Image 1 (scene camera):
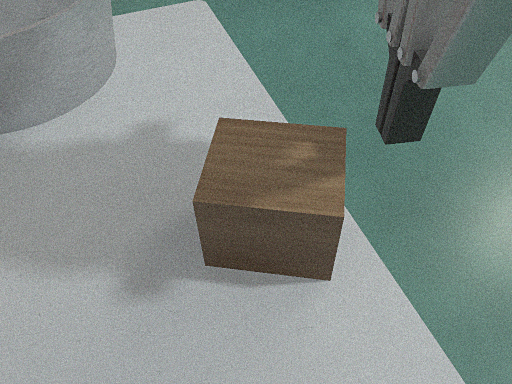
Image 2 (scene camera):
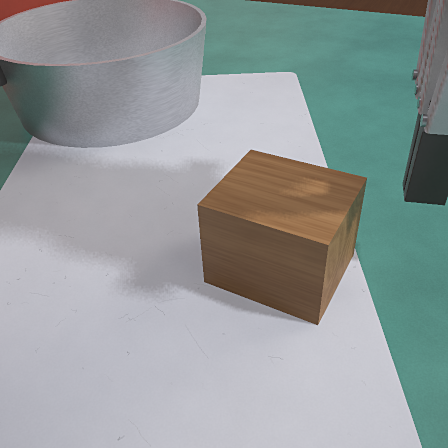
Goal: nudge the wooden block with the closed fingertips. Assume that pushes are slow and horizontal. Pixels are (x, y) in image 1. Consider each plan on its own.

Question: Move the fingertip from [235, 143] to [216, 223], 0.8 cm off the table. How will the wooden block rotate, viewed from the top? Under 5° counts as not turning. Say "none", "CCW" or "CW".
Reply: CCW

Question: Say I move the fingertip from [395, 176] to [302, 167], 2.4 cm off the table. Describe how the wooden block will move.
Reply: It slides, and turns counterclockwise by about 25° (seen from above).

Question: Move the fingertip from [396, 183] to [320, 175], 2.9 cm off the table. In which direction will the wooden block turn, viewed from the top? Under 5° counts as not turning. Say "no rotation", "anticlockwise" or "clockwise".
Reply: anticlockwise

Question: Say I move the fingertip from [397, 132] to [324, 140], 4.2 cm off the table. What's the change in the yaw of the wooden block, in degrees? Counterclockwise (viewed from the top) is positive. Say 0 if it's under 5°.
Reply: 11

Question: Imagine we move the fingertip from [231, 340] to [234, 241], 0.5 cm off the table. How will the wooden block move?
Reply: It slides, and turns clockwise by about 40° (seen from above).

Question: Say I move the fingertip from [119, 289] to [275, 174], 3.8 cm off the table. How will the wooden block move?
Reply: It slides, and turns clockwise by about 15° (seen from above).
